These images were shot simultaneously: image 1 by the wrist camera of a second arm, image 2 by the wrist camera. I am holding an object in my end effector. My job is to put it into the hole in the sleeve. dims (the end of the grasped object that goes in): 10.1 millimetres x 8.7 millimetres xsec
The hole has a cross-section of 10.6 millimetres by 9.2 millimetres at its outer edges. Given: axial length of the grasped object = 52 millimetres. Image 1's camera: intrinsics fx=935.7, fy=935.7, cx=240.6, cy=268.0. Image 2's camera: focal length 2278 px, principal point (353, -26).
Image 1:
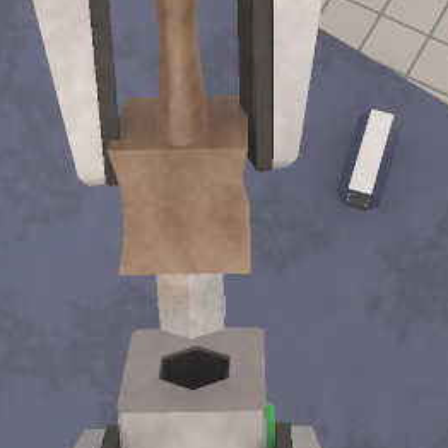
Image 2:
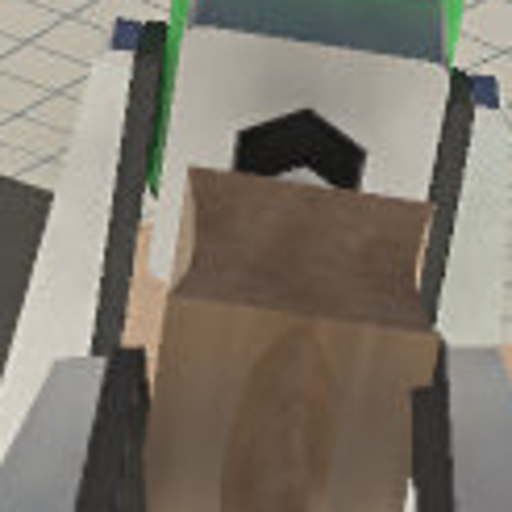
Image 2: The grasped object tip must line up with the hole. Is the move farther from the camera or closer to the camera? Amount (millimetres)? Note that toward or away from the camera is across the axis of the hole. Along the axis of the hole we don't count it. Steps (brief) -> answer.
Image 2: leading end at (294, 225), hole at (296, 174)
Image 1: leading end at (193, 320), hole at (194, 367)
Let g be the gap along the axis, d the offset away from image 2's camera, and s the offset to the right in image 2
s ≈ 0.1 mm
In image 2 it looks 3.6 mm out along the axis: 0.46 g + 0.89 d = 3.6
In image 1 it looks 6.4 mm out along the axis: 0.84 g - 0.55 d + 0.01 s = 6.4
Solving: g = 7.7 mm, d = 0.1 mm
Answer: closer, 0.1 mm
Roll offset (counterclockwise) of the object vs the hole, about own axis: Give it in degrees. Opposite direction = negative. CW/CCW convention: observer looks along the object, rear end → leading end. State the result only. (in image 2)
0
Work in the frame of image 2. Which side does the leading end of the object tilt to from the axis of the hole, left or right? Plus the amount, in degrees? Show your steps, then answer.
Leading end at (294, 225)
30 mm back along its center line: (277, 471)
If it were straight, that would be at (277, 470)
The difference has a component of 0.2 px right
At about 16.71 px/mm, that's 0.2 / 16.71 = 0.0 mm
Its rear end leans asin(0.0 / 30) = 0° that way
Answer: 0 degrees
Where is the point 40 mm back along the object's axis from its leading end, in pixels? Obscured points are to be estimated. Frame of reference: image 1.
(178, 31)
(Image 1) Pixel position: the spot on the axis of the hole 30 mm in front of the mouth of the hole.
(184, 170)
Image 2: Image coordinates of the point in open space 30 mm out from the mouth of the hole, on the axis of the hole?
(280, 397)
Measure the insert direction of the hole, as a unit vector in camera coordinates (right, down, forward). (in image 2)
[0.01, -0.38, 0.92]
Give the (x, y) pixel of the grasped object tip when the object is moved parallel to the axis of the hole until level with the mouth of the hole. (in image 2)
(297, 175)
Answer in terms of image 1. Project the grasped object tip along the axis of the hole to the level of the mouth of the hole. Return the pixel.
(195, 367)
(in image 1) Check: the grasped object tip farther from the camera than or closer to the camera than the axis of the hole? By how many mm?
closer, 0.1 mm
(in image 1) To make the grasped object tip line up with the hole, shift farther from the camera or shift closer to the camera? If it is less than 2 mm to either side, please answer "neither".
neither
